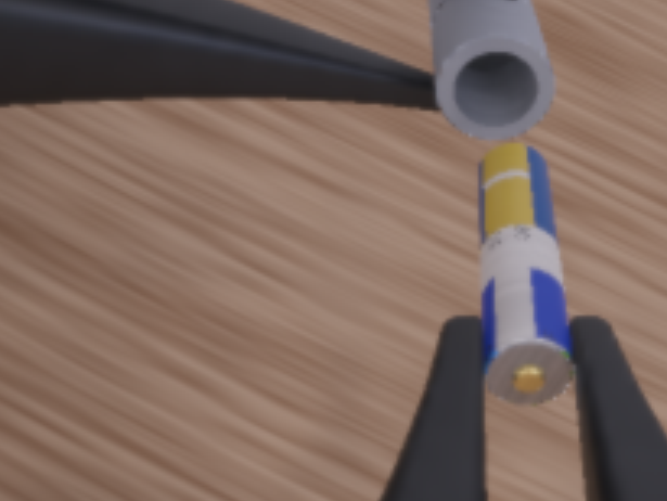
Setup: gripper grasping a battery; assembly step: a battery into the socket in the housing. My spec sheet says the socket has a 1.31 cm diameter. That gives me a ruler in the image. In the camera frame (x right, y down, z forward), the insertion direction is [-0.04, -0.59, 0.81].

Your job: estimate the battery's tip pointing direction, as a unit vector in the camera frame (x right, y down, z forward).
[0.02, -0.59, 0.81]

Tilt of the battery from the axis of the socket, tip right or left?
right

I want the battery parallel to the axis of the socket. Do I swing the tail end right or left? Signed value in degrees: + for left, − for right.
-3

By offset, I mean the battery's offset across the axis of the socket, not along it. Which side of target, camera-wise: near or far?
Far.

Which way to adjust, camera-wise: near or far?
Near.

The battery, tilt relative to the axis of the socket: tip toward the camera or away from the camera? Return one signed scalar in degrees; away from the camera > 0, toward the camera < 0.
1

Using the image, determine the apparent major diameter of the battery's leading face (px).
68 px

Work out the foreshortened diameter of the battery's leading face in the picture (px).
57 px

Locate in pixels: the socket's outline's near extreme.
(488,52)

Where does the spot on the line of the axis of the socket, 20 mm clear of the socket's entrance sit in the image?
(508,156)

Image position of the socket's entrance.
(495,90)

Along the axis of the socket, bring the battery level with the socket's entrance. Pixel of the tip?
(505,134)

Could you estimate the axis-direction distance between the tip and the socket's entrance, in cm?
1.1 cm

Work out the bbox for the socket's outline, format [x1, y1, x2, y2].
[453, 51, 538, 127]

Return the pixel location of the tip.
(512,172)
